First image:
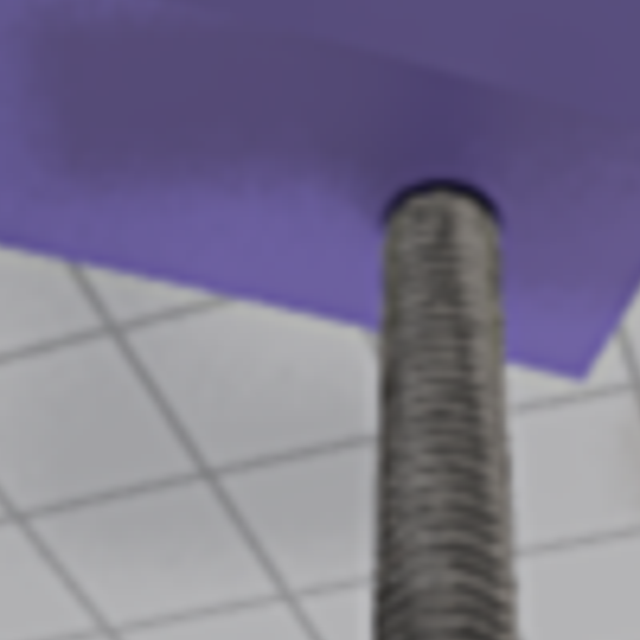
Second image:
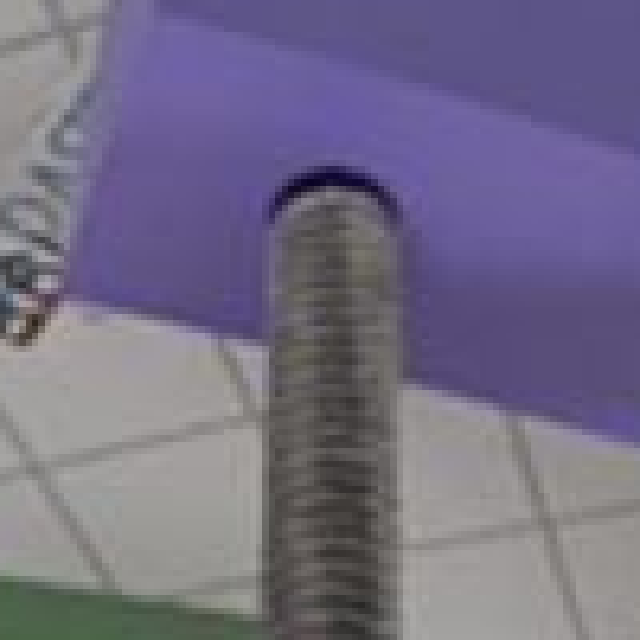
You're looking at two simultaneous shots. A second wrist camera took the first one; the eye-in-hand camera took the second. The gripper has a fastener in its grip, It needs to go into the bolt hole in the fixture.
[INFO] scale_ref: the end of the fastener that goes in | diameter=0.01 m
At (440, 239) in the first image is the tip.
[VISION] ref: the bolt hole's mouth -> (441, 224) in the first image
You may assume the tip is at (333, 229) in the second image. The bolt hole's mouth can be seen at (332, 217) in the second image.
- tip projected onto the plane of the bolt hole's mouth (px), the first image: (441, 225)
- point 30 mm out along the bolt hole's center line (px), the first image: (440, 500)
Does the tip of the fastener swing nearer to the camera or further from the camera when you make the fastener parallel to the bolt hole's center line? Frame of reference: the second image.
further
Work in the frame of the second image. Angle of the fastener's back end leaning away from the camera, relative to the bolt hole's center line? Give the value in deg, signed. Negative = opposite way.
6.9
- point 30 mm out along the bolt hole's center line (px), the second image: (333, 492)
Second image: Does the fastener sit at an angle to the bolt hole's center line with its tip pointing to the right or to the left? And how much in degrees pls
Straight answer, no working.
0.6 degrees right
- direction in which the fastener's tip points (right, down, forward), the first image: [-0.01, -0.77, 0.63]
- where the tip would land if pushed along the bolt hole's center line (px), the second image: (333, 216)
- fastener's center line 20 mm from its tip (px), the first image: (442, 393)
